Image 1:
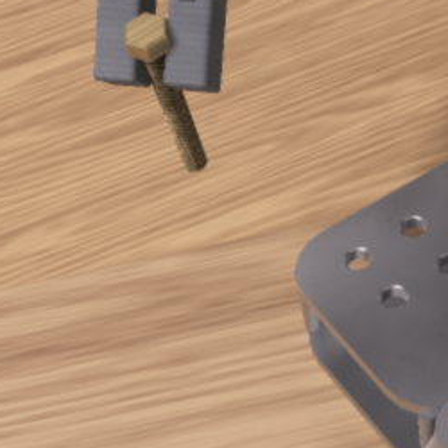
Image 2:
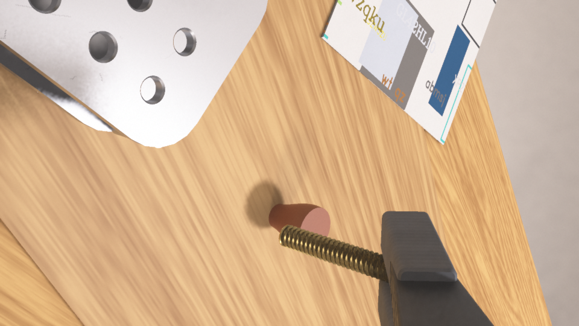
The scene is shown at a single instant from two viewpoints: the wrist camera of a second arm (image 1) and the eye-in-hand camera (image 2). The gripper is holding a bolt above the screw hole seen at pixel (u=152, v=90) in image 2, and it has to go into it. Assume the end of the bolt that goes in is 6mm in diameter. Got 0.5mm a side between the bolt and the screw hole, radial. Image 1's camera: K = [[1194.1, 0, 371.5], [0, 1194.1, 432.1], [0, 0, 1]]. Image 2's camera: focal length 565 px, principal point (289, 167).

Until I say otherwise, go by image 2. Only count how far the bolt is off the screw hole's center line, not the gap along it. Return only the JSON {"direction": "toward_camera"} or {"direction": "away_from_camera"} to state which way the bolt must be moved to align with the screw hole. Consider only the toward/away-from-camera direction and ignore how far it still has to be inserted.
{"direction": "toward_camera"}
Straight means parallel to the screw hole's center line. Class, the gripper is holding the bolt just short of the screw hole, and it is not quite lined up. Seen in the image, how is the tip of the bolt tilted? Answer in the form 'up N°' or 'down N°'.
down 2°
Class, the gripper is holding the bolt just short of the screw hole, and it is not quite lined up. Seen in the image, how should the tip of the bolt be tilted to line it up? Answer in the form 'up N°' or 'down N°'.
up 2°
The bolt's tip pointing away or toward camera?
toward
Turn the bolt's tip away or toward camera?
away
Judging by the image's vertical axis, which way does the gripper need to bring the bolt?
Up
